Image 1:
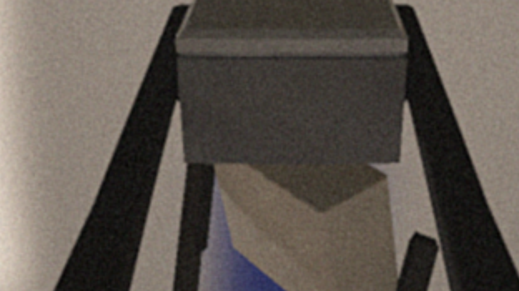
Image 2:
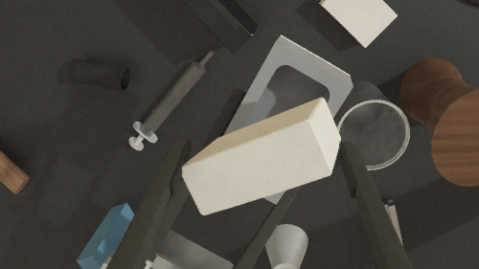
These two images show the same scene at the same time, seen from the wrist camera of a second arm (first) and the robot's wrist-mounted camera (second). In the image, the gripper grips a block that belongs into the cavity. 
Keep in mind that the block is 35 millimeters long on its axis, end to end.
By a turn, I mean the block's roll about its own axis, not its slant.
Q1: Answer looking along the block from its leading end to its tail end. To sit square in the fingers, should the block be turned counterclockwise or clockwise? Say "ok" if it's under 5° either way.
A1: Counterclockwise

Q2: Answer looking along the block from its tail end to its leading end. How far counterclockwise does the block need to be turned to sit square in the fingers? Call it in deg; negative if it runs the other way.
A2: -25.2

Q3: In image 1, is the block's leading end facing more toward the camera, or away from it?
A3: Toward

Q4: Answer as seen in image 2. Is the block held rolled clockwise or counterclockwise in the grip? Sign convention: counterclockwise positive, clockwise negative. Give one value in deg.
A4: 25.2
